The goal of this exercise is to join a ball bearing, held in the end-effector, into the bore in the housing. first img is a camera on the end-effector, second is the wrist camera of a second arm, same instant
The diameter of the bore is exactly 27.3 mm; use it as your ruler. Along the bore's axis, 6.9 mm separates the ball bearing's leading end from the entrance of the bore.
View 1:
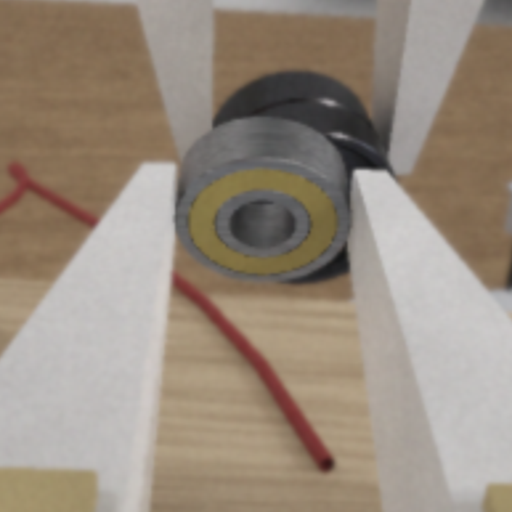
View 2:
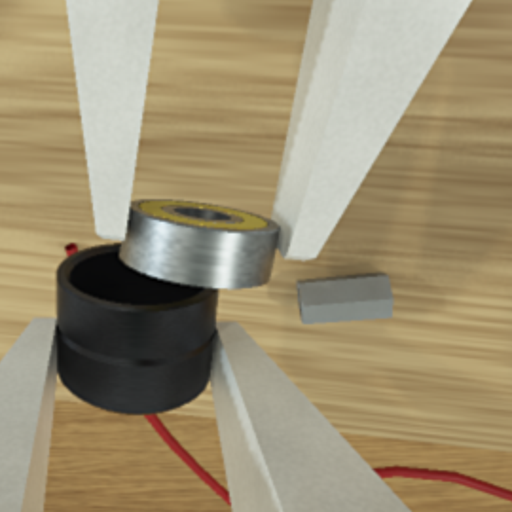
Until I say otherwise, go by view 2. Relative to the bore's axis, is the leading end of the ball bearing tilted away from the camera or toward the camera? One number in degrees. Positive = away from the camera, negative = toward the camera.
-9
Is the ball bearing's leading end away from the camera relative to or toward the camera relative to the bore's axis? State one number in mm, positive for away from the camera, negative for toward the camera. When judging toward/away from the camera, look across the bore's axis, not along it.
-10.7
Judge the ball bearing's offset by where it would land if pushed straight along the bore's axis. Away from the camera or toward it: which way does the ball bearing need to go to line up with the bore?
away
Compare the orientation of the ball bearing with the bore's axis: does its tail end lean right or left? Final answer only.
right
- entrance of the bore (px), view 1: (308, 213)
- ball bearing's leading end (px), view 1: (262, 182)
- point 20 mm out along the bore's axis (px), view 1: (329, 293)
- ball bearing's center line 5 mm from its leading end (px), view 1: (262, 204)
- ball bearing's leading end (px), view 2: (193, 264)
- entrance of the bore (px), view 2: (137, 271)
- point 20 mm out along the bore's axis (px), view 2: (141, 174)
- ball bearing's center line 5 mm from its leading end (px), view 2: (198, 237)
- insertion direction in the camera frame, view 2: [-0.01, 0.92, 0.40]
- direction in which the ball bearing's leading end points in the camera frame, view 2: [-0.12, 0.96, 0.27]
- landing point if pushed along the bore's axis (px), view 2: (190, 299)
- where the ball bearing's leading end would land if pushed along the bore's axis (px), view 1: (257, 158)
